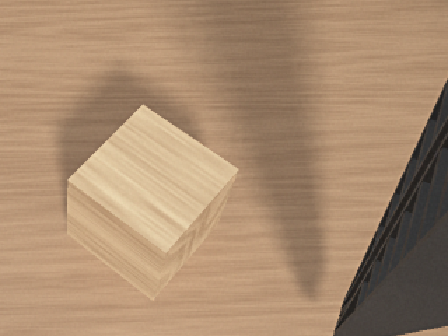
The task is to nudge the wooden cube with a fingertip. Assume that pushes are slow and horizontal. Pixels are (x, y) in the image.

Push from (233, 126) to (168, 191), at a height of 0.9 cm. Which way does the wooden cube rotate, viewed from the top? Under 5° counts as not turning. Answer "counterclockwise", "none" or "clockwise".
none
